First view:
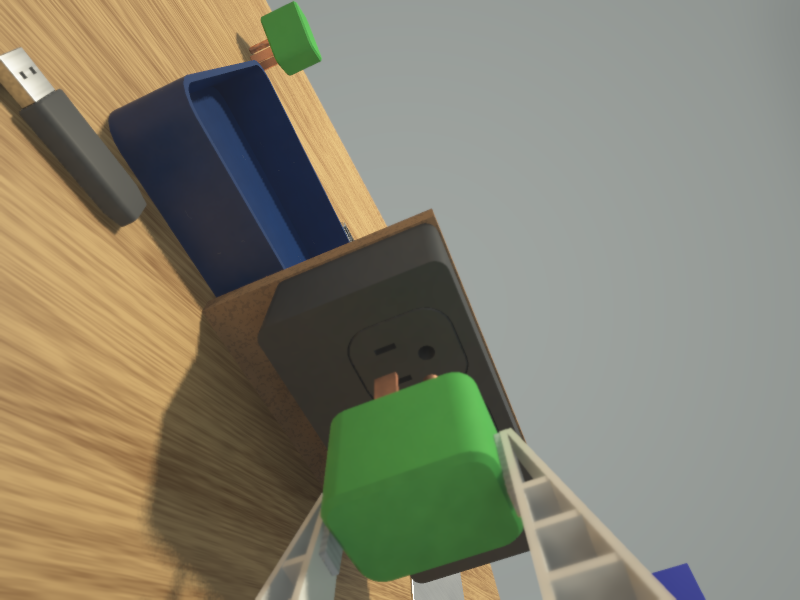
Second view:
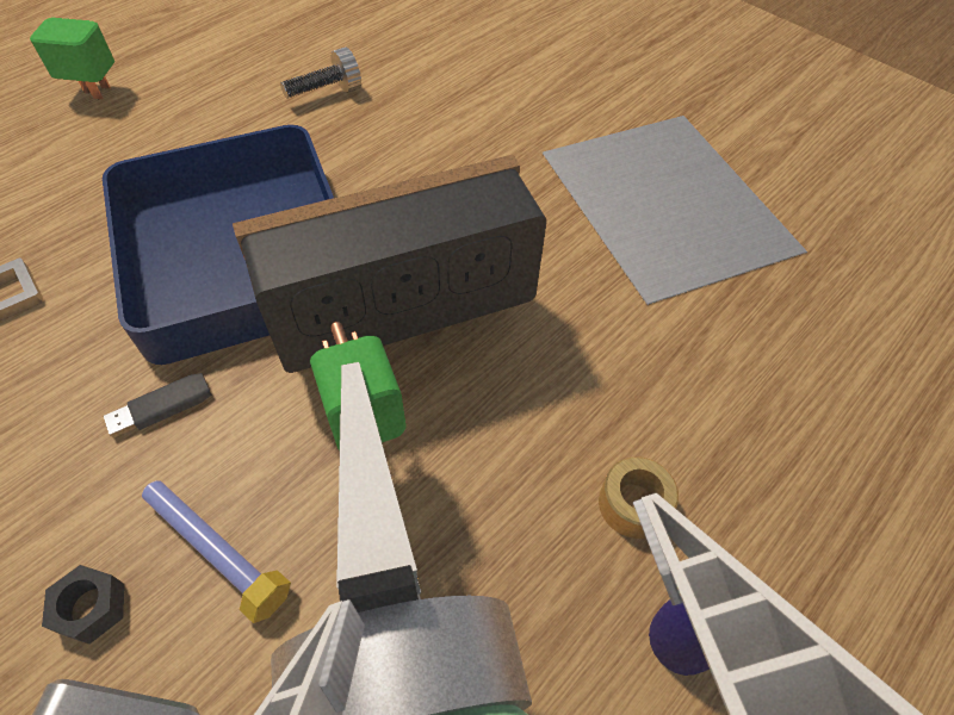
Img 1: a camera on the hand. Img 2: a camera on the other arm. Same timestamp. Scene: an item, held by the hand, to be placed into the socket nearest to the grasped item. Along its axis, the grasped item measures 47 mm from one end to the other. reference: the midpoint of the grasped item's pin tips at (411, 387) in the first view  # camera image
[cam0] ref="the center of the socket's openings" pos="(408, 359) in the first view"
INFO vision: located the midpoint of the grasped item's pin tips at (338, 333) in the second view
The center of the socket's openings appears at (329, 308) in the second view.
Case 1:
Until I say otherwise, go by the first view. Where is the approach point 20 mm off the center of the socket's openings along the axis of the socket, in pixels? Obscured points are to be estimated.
(412, 399)

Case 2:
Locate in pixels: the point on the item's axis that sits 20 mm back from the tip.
(416, 435)

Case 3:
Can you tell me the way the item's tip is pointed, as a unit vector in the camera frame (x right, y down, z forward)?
[-0.05, -0.47, 0.88]

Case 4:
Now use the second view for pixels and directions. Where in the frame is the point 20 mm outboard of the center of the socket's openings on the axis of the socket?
(341, 343)

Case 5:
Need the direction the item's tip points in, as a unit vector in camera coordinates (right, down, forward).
[-0.37, -0.78, 0.51]

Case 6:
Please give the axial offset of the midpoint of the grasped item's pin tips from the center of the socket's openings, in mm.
14.5

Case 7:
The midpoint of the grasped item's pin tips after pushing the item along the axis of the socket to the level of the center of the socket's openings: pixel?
(329, 308)

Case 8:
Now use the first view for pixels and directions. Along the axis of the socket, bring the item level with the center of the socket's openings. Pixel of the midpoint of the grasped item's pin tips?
(409, 359)

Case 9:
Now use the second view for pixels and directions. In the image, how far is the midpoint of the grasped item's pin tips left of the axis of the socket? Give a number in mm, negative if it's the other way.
0.0

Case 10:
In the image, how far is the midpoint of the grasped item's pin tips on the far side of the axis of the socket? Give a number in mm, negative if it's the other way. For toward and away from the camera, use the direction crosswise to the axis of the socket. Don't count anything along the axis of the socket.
-0.1

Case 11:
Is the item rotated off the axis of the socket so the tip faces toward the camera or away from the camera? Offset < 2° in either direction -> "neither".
neither
